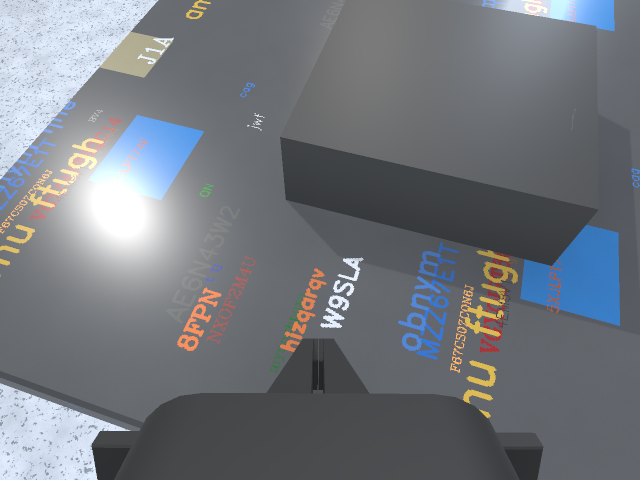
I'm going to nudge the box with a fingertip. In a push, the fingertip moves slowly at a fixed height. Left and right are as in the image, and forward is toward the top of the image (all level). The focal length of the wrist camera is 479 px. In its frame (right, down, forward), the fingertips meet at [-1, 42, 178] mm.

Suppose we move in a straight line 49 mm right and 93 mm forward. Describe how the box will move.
It slides along with almost no turn.

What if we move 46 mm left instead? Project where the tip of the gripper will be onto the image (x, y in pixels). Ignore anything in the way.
[195, 351]

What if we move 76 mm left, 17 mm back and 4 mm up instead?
[97, 394]

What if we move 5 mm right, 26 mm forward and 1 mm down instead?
[330, 291]

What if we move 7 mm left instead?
[299, 352]
